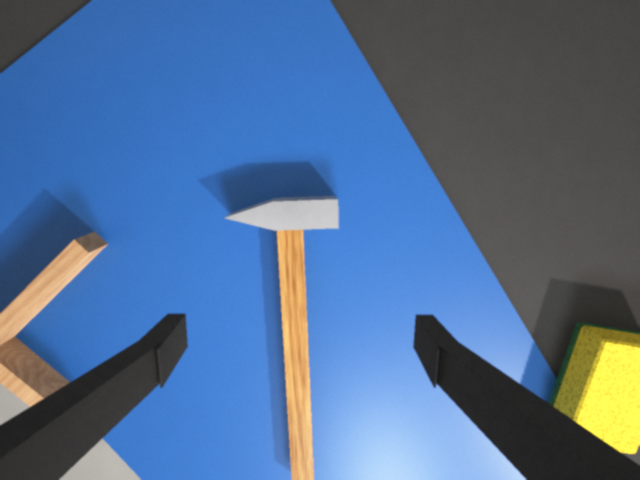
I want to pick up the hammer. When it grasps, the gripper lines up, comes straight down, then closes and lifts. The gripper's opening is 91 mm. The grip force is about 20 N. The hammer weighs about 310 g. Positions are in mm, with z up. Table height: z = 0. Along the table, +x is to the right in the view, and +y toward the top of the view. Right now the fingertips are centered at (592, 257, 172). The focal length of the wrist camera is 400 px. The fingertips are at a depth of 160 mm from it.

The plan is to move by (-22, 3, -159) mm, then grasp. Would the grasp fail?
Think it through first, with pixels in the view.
Open fingertips: (220, 236) and (336, 237)
Their height above the table: 14 mm
Way in: clear.
The fingers overlap it by 9 mm from their tips.
Width at the pads: 19 mm
Once gripped, the pads press on it head-on.
Weight: about 310 g
Center of mass: (293, 239), 6 mm horizontally from the middle of where it's gripped
The pads can hold that.
Answer: No.

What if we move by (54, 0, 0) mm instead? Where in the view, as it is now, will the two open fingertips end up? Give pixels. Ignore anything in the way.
(323, 328) and (547, 329)

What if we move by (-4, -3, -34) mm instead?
(199, 305) and (387, 306)

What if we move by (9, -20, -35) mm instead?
(230, 335) and (413, 336)

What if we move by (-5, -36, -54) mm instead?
(212, 346) and (376, 346)
